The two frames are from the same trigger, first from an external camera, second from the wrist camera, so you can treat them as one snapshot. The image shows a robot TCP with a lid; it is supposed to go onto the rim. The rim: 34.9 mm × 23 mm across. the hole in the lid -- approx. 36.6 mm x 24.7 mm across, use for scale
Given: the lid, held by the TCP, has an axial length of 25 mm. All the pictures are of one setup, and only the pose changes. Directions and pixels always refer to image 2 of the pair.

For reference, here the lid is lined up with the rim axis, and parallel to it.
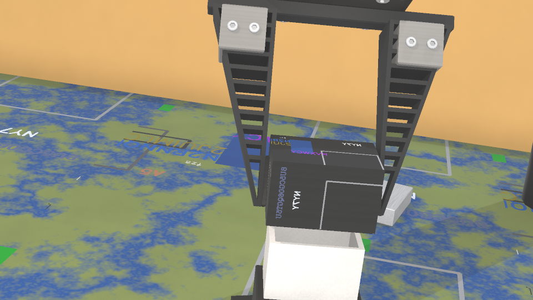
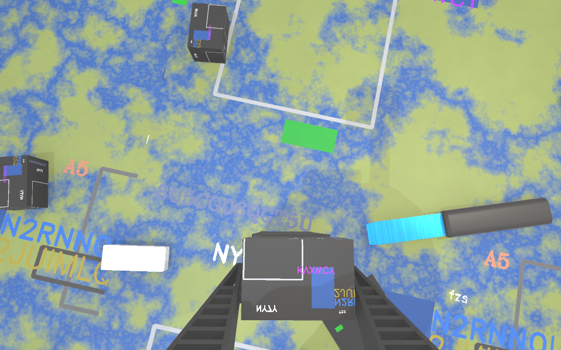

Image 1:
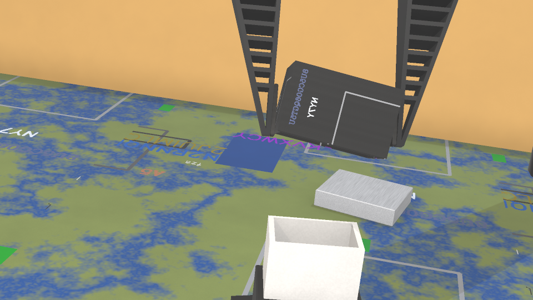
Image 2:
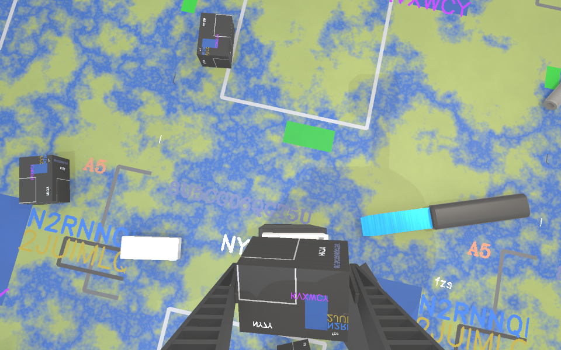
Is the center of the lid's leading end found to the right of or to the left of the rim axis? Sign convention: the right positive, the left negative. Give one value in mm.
0.0
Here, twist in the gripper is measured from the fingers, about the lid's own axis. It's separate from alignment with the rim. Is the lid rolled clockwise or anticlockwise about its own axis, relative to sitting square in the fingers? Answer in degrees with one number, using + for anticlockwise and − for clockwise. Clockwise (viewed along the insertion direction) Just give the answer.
+2
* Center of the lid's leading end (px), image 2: [299, 268]
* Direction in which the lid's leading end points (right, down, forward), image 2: [0.17, -0.24, 0.96]

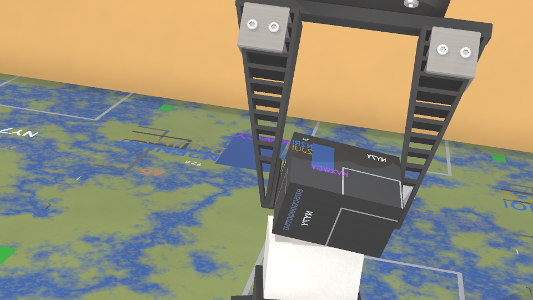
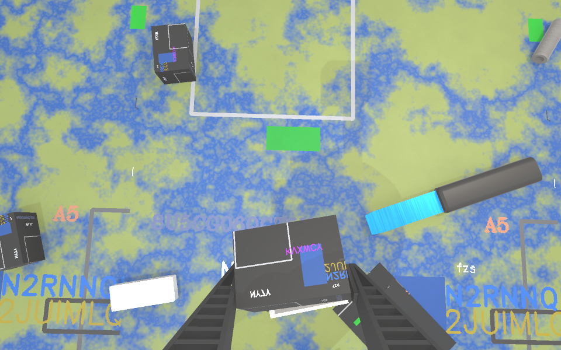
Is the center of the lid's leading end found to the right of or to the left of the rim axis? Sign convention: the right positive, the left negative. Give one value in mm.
-3.9
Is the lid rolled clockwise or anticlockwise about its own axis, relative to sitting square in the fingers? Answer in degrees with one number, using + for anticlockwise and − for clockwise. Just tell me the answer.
+7
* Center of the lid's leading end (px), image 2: [297, 271]
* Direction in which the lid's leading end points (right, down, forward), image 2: [0.18, 0.41, 0.89]
